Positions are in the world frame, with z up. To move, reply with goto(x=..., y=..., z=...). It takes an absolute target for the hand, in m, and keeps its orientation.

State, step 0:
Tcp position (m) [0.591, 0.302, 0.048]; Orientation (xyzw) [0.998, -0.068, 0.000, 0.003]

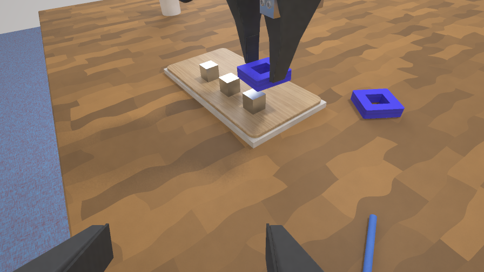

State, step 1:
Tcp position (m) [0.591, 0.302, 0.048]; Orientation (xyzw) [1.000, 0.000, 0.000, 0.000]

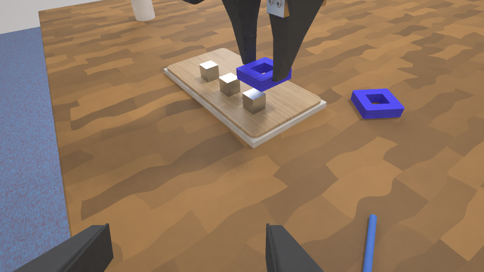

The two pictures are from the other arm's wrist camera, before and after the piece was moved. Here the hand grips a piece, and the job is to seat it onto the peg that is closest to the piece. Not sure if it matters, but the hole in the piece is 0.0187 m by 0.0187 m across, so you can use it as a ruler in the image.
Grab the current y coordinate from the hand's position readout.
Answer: 0.302
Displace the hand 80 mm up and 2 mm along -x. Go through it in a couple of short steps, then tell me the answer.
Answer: Now at [0.591, 0.302, 0.048]
Move by [-0.002, 0.000, 0.080]
x: 0.591 - 0.002 = 0.589
y: 0.302 + 0.000 = 0.302
z: 0.048 + 0.080 = 0.128
Answer: goto(x=0.589, y=0.302, z=0.128)
